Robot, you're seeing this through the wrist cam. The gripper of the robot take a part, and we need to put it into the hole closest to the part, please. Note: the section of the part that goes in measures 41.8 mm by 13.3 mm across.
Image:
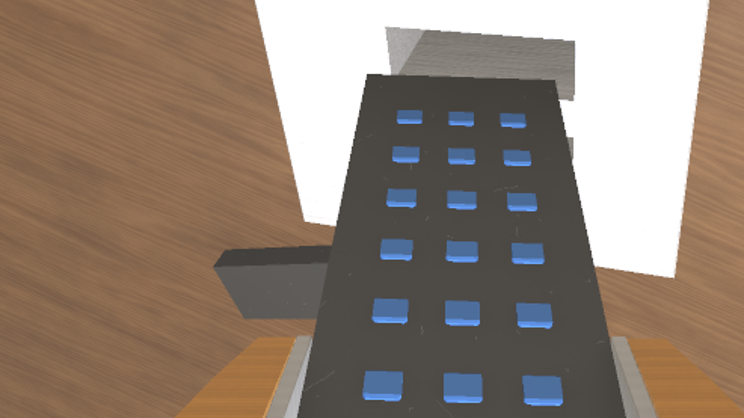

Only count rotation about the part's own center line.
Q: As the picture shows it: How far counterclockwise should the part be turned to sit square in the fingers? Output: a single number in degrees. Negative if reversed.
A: 2.4
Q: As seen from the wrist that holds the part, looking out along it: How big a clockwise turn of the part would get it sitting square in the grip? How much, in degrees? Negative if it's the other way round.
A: -2.4
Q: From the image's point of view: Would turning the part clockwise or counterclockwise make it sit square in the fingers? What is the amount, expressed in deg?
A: counterclockwise, 2.4°
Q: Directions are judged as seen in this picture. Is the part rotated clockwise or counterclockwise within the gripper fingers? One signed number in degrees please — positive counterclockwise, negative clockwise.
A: -2.4
